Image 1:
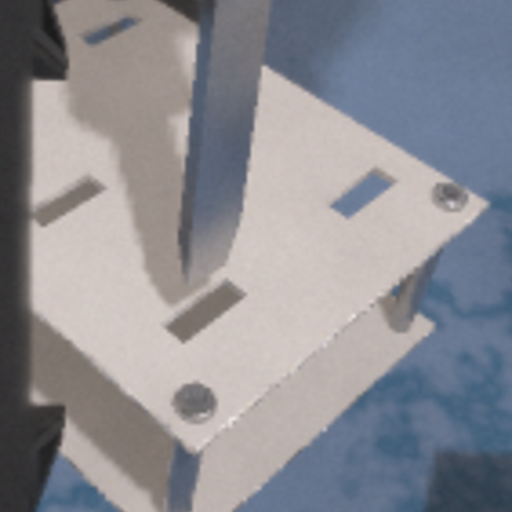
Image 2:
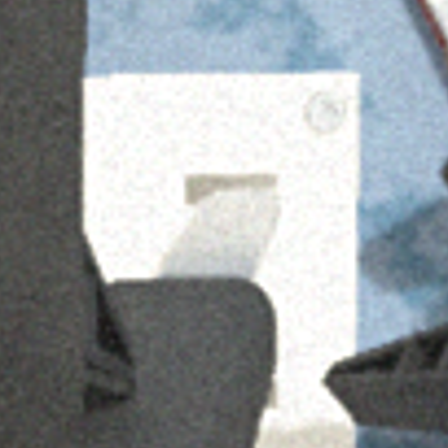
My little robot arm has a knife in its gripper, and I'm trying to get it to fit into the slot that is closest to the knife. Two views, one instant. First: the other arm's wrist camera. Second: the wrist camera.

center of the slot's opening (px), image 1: (204, 309)
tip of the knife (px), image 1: (205, 273)
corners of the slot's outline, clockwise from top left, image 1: (159, 324), (224, 276), (248, 294), (183, 343)
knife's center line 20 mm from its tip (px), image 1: (219, 152)
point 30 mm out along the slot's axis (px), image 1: (227, 168)
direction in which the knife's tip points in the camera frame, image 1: [-0.07, 0.85, 0.52]
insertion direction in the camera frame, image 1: [-0.05, 0.66, 0.75]
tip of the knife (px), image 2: (247, 193)
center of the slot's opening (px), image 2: (232, 190)
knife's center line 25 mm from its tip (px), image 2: (224, 243)
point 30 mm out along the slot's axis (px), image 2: (250, 203)
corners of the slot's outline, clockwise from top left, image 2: (184, 173), (279, 172), (279, 206), (185, 208)
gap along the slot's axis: 9.5 mm
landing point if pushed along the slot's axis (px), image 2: (241, 189)
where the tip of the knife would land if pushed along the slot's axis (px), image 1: (198, 314)
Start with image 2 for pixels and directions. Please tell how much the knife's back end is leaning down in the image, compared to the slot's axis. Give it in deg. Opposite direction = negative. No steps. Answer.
12
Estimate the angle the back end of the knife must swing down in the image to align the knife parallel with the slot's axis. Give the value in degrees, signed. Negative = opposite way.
-12
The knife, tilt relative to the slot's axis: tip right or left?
right
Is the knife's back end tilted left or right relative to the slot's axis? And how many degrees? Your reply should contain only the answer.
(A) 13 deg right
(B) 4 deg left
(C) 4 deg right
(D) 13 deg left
D
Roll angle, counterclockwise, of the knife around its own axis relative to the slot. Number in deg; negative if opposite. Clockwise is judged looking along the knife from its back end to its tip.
3
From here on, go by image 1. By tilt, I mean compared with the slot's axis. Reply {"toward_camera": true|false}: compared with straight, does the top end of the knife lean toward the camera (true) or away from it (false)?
{"toward_camera": false}
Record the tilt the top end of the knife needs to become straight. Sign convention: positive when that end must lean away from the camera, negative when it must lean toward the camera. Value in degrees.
-17°
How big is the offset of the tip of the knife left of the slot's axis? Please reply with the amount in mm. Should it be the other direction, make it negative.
0.8
